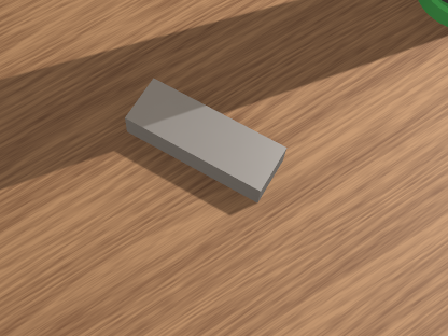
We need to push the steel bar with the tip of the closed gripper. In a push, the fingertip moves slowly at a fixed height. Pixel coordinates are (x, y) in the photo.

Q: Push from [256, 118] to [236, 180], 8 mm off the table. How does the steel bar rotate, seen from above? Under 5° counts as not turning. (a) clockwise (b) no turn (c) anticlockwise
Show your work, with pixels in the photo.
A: In the photo, it goes mostly down.
The center of mass is at [204, 139].
The push's line passes right of the center of mass.
Pushing down, right of the center of mass, turns it clockwise.
Answer: a
